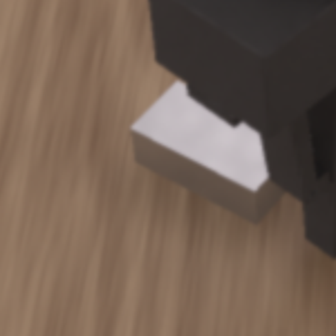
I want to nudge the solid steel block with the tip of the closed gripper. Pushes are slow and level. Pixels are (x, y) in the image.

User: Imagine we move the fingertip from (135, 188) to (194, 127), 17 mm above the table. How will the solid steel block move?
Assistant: It slides, and turns clockwise by about 30° (seen from above).
